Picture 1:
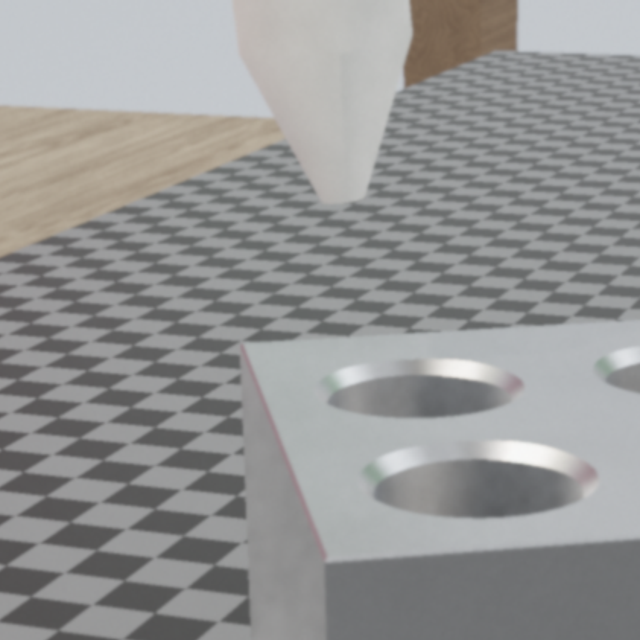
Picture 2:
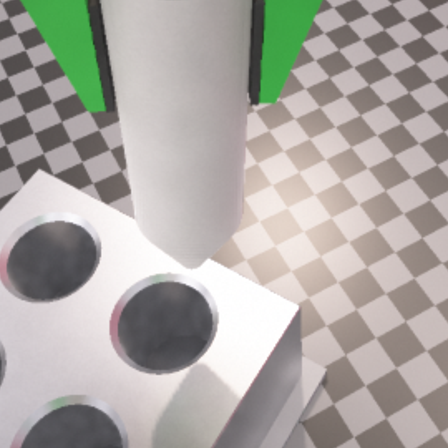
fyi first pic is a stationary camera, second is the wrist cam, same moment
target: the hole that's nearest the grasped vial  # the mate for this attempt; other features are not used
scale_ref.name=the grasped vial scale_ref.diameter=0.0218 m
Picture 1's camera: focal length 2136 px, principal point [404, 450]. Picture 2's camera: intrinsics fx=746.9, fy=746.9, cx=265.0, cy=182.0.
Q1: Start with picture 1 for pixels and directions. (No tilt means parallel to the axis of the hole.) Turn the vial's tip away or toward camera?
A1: away
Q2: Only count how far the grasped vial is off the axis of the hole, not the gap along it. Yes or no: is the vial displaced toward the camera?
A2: No
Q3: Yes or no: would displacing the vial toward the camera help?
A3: Yes
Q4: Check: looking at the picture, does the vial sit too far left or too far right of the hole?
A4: Too far left
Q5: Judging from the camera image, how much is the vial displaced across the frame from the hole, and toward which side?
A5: 9 mm toward the left
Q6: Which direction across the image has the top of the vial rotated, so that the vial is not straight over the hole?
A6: Left
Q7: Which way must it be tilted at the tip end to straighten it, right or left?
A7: left
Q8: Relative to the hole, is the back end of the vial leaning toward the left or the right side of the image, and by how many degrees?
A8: Toward the left side, 5 degrees
